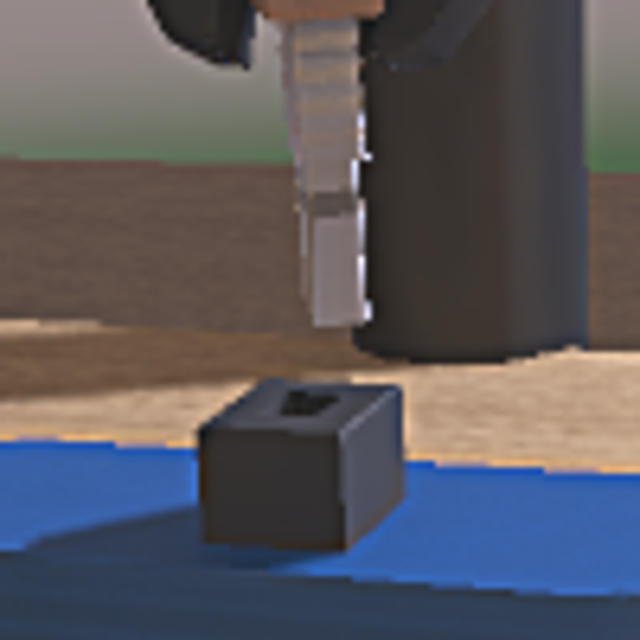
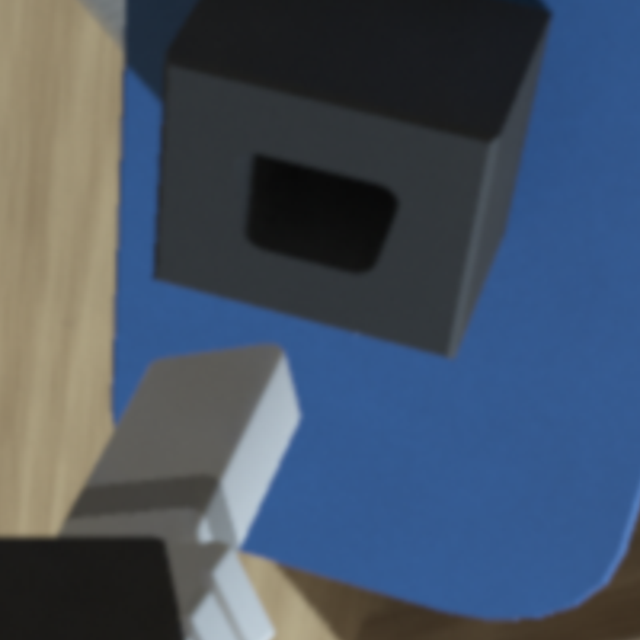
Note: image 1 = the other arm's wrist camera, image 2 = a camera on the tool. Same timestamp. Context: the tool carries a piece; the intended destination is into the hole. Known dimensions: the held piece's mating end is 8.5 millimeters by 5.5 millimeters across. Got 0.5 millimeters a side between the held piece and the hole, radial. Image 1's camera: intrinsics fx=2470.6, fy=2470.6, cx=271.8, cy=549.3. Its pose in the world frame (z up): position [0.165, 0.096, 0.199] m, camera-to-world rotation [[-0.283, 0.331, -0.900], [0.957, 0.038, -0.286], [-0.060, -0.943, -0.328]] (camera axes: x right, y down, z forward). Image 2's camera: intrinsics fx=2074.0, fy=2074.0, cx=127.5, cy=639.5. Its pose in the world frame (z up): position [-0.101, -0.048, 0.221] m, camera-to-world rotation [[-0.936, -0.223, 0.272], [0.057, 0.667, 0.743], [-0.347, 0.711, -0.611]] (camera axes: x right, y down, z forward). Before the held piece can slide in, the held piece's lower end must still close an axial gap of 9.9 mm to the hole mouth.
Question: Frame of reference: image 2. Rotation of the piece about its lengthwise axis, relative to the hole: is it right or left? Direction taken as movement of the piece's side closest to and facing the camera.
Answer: Left
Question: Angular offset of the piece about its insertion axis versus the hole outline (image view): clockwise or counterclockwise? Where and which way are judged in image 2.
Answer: counterclockwise
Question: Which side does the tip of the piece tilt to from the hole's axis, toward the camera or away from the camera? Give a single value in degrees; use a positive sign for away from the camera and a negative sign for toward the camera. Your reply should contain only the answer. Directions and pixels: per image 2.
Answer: 1
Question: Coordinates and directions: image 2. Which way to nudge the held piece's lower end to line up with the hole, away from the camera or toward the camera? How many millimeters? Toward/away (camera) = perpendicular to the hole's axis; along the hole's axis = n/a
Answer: Toward, 5.2 mm
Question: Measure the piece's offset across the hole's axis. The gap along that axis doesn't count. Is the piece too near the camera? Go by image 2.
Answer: No
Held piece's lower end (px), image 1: [337, 316]
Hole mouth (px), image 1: [300, 404]
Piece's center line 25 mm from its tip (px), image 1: [320, 70]
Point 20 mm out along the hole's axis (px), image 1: [289, 215]
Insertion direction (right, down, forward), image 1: [0.06, 0.94, 0.33]
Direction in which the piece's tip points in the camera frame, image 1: [0.07, 0.94, 0.32]
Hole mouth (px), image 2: [312, 216]
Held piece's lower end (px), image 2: [231, 388]
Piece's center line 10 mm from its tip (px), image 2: [172, 506]
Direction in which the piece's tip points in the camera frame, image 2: [0.35, -0.70, 0.62]
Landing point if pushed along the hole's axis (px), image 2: [285, 280]
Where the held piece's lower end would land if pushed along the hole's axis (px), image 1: [342, 409]
